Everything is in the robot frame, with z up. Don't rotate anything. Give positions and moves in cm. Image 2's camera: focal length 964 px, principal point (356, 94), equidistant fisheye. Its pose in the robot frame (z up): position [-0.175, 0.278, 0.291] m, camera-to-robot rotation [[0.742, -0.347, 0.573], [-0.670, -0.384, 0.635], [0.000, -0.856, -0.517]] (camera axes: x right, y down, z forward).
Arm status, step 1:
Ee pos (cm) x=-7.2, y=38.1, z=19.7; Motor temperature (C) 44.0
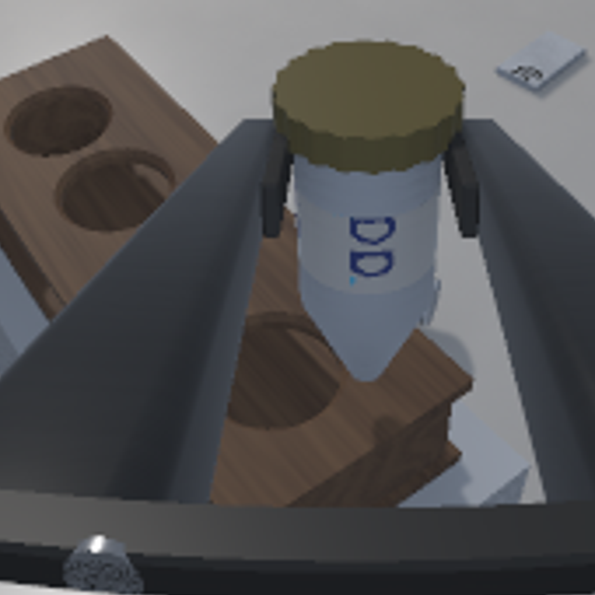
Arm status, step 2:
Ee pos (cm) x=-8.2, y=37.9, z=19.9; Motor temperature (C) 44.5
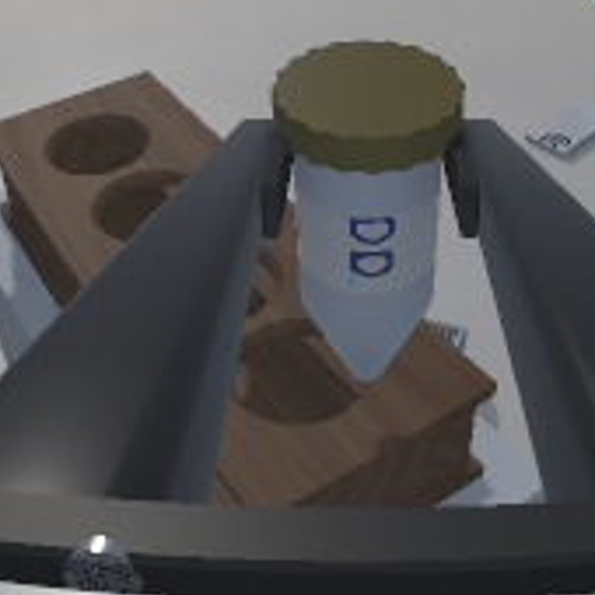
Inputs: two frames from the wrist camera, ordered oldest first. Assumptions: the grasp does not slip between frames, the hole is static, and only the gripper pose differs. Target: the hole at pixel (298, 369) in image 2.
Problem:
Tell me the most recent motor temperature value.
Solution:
44.5 C

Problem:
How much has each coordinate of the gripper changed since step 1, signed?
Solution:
x=-1.0, y=-0.2, z=0.2
